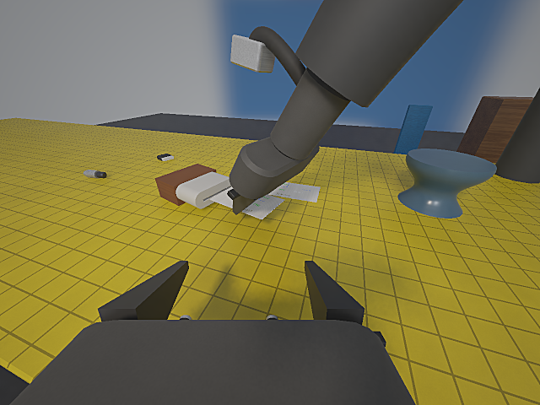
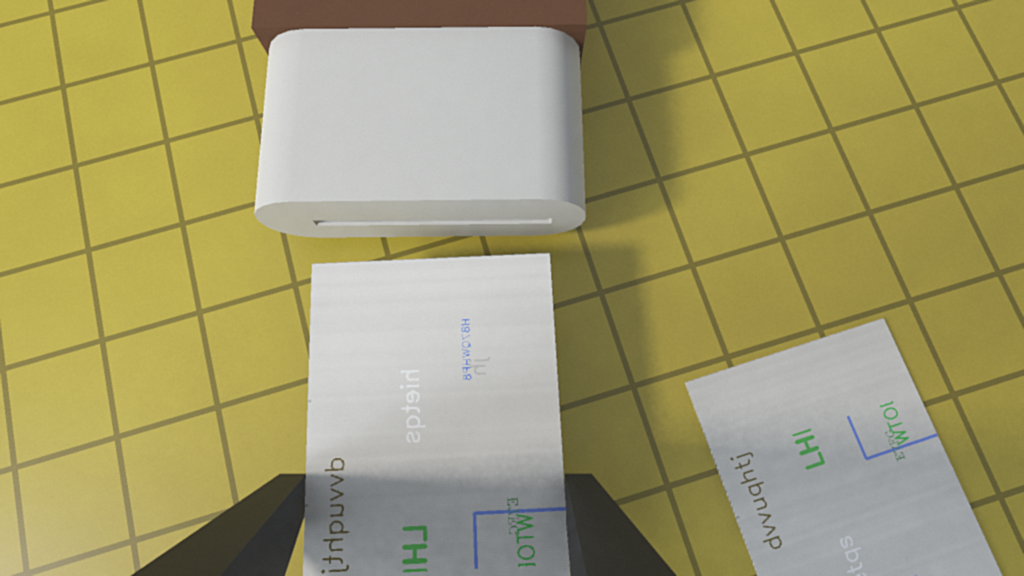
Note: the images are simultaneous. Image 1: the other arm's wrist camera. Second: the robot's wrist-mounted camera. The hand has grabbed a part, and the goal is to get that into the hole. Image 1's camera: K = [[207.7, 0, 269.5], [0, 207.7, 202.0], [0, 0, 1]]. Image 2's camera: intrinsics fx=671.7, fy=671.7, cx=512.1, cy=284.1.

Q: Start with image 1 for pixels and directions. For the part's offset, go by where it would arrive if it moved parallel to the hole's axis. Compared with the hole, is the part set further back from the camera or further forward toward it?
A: Further forward
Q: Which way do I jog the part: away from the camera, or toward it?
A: away
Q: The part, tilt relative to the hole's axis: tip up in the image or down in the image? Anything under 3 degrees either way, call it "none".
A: none
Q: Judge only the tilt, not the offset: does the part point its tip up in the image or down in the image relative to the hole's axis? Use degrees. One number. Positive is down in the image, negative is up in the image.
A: 2
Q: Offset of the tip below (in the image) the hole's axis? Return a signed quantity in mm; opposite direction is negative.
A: -4.4
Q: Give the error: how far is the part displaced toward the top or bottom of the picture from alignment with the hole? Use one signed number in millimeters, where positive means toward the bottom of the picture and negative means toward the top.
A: -4.4 mm
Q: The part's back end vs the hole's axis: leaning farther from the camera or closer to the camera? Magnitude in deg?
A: Farther, 1 degree
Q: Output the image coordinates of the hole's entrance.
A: (218, 192)
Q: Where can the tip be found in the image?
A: (223, 191)
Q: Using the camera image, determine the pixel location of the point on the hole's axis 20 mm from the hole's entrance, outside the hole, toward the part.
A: (228, 196)
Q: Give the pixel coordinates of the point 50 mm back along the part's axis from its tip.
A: (251, 201)
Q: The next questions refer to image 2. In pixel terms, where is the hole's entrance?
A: (433, 222)
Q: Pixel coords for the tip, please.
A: (431, 258)
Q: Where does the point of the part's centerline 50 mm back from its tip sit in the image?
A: (435, 487)
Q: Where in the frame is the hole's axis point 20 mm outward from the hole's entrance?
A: (431, 303)
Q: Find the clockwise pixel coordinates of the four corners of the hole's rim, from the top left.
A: (316, 221), (548, 219), (548, 222), (318, 224)
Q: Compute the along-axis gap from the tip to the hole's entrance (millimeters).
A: 10.7 mm
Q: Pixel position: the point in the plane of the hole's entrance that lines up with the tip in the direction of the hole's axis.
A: (432, 214)
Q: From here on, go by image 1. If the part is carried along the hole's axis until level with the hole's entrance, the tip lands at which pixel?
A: (218, 189)
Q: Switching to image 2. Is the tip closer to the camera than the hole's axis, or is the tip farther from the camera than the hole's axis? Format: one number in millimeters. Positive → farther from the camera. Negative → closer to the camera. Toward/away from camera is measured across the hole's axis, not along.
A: -5.2
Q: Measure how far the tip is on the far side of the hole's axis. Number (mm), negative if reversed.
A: -5.2
